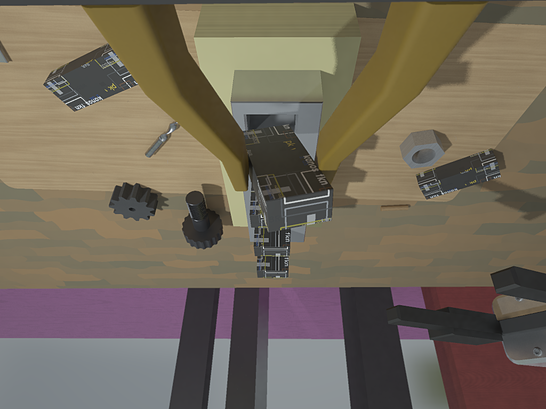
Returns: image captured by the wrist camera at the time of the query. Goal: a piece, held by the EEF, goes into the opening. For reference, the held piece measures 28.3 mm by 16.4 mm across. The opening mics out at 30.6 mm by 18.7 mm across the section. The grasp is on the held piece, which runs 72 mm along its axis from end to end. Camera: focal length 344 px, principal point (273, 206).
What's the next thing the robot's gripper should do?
Tilt the piece's back end 12.9° to the left and 21.7° further from the camera, pivoting on its tip. Move the piece 3.3 mm to the right and 9.1 mm further from the camera. Then guide it straight in.
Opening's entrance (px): (271, 127)
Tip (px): (265, 140)
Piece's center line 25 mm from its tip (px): (275, 160)
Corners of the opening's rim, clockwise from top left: (246, 116), (295, 116), (294, 138), (248, 138)
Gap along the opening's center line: 20.9 mm
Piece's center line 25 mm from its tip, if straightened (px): (264, 174)
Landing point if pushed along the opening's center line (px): (266, 116)
